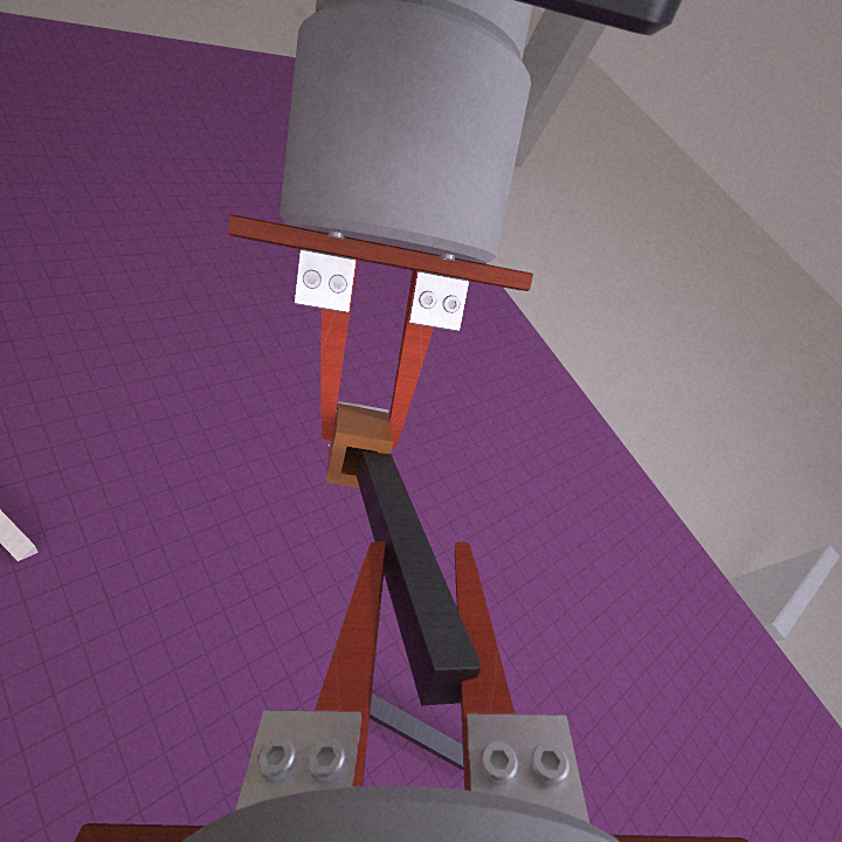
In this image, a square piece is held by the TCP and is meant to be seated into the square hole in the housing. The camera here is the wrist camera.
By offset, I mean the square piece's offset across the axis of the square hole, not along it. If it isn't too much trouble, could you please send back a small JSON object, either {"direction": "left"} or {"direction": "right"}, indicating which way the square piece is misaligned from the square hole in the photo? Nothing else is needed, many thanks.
{"direction": "right"}
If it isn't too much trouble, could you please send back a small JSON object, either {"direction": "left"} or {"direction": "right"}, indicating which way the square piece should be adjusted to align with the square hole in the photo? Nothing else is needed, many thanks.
{"direction": "left"}
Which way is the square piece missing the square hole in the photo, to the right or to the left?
It's missing it to the right.
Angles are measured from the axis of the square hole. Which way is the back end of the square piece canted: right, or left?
It's canted right.
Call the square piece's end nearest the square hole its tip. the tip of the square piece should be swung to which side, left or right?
right
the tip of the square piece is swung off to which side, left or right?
left
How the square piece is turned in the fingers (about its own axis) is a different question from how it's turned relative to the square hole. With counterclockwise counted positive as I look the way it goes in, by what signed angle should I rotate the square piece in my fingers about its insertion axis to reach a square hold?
15°
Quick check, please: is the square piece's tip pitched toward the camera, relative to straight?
Yes
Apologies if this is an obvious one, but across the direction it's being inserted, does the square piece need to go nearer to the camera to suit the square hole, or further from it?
nearer
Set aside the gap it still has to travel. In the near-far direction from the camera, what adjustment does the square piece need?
Move it nearer the camera.
